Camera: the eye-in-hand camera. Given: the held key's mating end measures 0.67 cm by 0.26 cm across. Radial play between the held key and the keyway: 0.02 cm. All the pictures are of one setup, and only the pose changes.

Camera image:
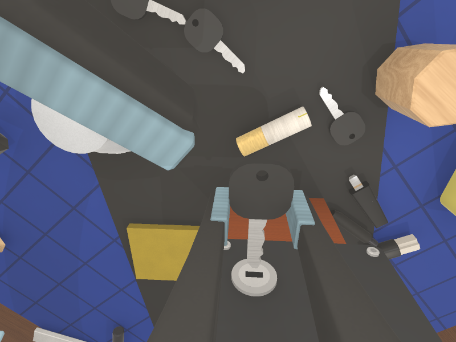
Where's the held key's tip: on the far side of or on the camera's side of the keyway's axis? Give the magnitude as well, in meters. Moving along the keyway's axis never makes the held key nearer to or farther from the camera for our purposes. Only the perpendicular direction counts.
0.0000 m

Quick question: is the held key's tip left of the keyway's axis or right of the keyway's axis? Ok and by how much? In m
0.0000 m

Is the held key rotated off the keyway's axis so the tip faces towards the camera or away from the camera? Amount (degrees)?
0°

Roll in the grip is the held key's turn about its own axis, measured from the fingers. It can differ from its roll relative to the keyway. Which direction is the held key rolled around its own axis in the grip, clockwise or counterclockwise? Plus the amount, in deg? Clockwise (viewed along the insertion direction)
0°
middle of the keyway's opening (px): [254, 274]

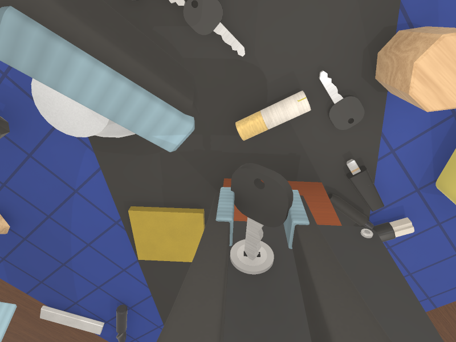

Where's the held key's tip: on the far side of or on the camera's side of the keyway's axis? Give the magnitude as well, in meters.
camera's side, 0.0020 m

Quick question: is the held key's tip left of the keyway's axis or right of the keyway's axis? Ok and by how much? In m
right, 0.0002 m

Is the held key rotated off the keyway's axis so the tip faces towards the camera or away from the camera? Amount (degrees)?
away, 8°

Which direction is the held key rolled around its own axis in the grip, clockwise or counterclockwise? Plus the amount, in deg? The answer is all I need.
clockwise, 32°
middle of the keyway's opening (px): [251, 254]

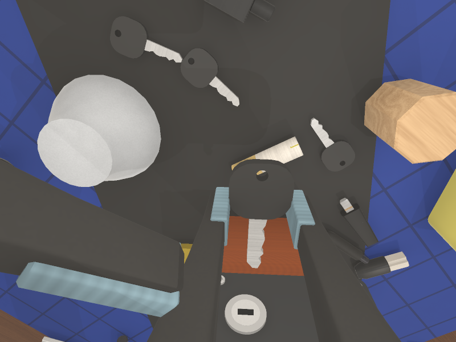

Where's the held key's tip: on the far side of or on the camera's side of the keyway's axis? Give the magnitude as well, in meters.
far side, 0.0004 m

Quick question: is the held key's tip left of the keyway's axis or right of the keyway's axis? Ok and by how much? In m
right, 0.0026 m

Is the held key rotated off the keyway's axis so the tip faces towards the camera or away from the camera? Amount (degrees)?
towards, 1°

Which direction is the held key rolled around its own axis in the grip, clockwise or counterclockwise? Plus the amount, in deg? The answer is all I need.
0°
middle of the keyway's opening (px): [245, 311]

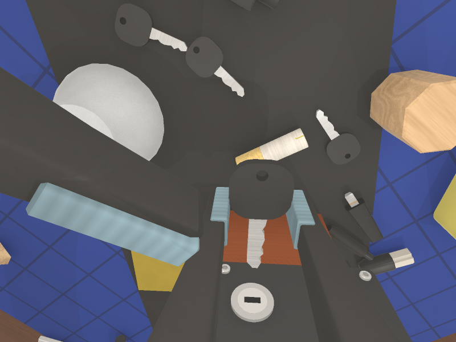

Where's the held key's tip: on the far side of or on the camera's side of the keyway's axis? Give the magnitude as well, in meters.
camera's side, 0.0001 m

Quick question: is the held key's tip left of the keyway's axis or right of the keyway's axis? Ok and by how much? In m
left, 0.0001 m

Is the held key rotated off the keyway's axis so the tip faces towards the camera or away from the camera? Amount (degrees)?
0°

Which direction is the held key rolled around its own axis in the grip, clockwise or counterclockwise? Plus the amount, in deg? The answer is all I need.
0°
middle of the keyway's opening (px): [252, 299]

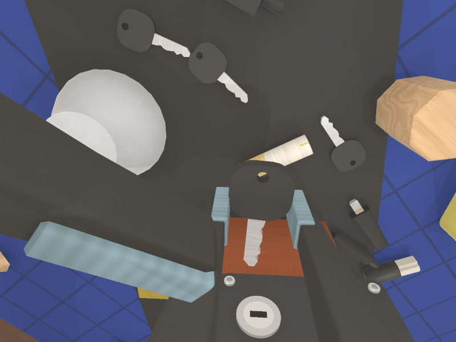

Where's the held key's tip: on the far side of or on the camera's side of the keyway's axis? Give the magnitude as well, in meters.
far side, 0.0055 m

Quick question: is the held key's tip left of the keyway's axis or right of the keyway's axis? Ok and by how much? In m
left, 0.0044 m

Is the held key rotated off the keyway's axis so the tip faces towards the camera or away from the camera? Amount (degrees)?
away, 3°

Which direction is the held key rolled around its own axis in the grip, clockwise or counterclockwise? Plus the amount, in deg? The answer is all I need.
clockwise, 4°
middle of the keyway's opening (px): [258, 314]

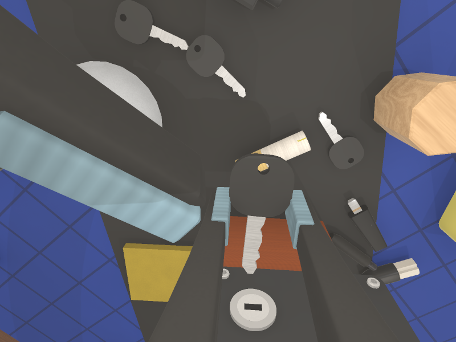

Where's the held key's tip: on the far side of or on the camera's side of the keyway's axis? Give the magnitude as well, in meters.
far side, 0.0015 m

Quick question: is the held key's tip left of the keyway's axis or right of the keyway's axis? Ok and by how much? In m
left, 0.0023 m

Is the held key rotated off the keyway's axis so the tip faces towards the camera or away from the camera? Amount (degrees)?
towards, 9°

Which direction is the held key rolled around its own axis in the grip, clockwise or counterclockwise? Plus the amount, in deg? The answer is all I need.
0°
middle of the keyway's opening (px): [253, 307]

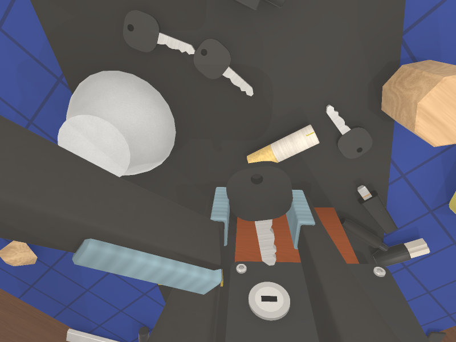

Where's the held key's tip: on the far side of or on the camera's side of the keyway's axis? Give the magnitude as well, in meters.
camera's side, 0.0015 m

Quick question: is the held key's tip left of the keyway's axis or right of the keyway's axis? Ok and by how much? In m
right, 0.0002 m

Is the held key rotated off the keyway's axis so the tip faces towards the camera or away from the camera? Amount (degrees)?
away, 2°

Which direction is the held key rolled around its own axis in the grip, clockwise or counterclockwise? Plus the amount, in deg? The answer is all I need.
0°
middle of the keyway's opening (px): [269, 298]

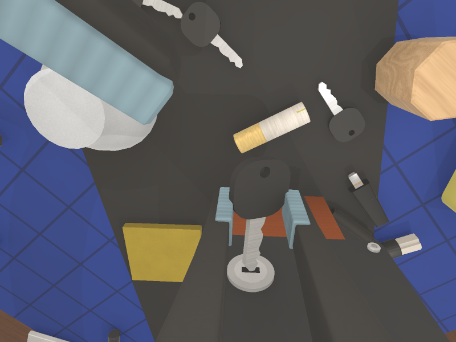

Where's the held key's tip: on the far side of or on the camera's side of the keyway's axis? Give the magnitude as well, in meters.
0.0000 m

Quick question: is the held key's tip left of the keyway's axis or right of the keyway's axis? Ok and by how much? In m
0.0000 m

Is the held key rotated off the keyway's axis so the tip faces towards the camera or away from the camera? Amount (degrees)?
towards, 5°

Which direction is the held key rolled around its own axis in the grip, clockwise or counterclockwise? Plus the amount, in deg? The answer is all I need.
counterclockwise, 26°
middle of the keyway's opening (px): [250, 269]
